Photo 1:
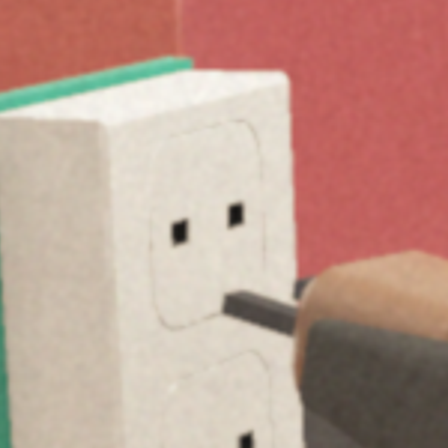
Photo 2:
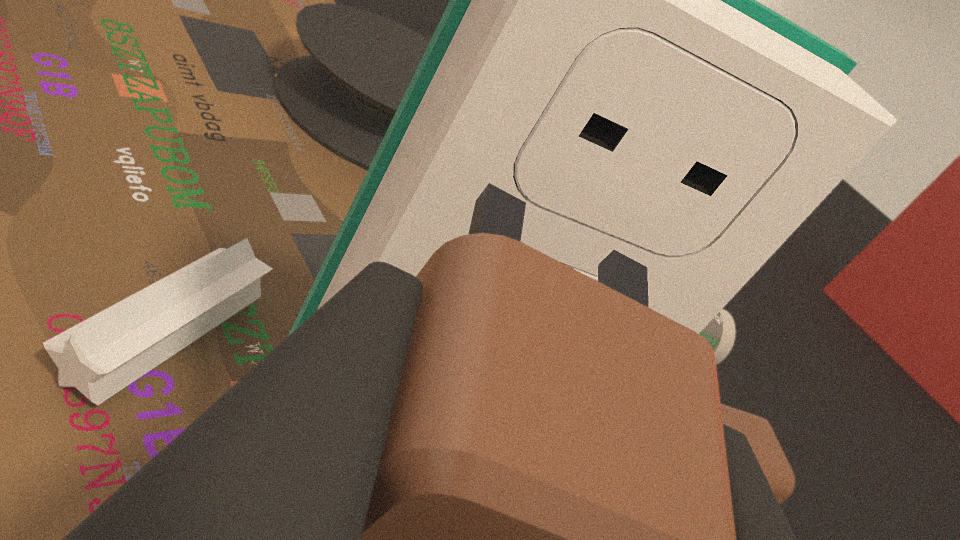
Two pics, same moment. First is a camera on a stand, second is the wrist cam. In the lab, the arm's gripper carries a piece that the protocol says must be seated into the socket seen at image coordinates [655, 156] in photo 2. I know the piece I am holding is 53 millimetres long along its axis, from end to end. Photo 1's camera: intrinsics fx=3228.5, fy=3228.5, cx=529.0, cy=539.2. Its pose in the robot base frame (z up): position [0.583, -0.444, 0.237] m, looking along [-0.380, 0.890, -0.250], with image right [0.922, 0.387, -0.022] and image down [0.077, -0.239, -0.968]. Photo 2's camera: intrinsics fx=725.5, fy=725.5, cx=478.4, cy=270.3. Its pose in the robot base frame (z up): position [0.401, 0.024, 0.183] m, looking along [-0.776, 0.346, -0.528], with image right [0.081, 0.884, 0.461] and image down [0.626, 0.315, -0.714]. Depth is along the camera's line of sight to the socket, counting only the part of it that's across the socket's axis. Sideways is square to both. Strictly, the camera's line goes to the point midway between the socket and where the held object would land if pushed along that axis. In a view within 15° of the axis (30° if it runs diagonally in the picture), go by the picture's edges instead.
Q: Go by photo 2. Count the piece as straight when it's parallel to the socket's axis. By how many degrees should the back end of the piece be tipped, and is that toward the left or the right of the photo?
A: 14.0°, toward the right.
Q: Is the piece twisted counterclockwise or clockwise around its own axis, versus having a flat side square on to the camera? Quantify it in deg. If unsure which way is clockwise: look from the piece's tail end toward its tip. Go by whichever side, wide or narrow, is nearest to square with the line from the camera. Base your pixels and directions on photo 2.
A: Clockwise, 30.2°
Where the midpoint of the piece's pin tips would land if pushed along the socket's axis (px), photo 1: [165, 288]
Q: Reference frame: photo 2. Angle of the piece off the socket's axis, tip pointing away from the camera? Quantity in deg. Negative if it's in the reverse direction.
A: -0.3
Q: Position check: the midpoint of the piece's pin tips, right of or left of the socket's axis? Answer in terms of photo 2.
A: Left
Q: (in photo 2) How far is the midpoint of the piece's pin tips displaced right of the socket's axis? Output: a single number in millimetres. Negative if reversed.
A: -18.1
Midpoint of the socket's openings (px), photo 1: [208, 223]
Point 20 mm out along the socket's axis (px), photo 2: [690, 222]
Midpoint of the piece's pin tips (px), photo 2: [563, 232]
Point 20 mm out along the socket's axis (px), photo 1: [303, 227]
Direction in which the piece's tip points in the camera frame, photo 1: [-0.84, -0.30, 0.45]
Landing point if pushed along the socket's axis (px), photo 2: [543, 162]
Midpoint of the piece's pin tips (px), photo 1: [266, 293]
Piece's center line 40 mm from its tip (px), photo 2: [543, 467]
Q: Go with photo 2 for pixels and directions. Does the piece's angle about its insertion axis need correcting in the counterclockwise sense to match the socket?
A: Yes.
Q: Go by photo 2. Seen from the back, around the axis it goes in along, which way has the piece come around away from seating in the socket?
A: Clockwise
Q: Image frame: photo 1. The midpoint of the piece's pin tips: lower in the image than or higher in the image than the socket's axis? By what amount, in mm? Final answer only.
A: Lower, 12.4 mm
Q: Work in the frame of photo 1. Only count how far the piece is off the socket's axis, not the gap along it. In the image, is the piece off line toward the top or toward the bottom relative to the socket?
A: Toward the bottom
